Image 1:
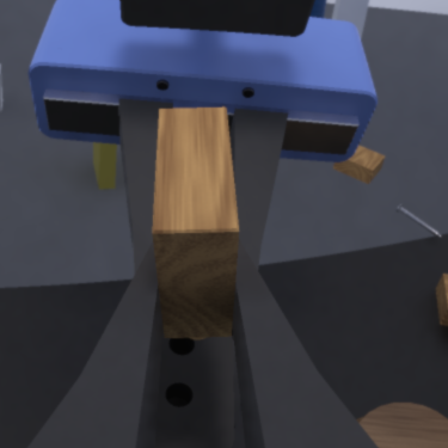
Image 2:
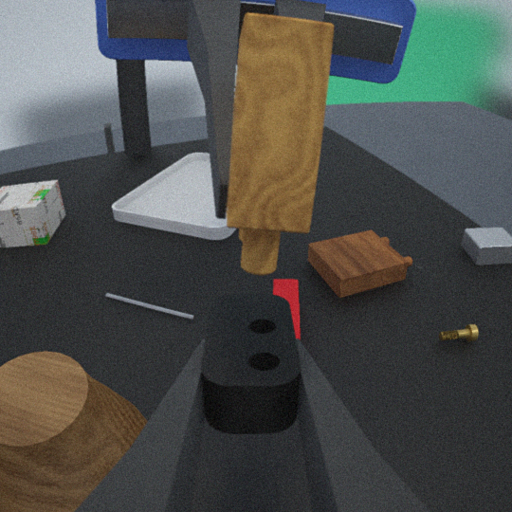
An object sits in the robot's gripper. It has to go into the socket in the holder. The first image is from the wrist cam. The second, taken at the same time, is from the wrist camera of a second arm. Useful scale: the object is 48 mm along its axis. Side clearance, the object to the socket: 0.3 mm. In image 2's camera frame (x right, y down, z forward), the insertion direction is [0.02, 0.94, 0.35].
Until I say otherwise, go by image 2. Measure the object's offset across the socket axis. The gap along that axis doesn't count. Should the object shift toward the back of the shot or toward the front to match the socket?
Toward the back
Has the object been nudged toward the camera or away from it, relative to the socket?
Toward it
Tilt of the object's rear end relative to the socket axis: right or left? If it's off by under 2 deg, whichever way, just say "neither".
Right
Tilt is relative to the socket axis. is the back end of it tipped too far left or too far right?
right
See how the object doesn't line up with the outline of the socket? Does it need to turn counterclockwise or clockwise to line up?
clockwise
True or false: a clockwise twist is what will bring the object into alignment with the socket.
True
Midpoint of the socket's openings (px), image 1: [180, 368]
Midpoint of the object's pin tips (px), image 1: [197, 300]
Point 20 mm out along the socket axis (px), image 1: [186, 336]
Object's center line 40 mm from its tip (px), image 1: [194, 190]
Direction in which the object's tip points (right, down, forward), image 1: [0.03, 0.79, 0.61]
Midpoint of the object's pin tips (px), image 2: [255, 253]
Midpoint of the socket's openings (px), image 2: [263, 342]
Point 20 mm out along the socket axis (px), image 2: [263, 273]
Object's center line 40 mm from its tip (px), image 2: [274, 68]
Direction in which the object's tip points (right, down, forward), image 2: [-0.09, 0.93, 0.35]
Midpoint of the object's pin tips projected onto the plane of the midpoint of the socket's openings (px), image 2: [255, 356]
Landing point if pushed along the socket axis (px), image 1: [188, 350]
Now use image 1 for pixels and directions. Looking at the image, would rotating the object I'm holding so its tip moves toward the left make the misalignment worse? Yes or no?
No
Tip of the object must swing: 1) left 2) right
1
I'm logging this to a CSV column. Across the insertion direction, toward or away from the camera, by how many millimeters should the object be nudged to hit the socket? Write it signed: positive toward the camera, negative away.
7
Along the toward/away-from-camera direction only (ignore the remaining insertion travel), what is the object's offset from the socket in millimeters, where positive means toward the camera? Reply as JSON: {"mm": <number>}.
{"mm": -7}
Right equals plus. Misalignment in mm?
1 mm
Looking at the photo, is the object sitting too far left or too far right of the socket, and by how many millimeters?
Too far right, 1 mm
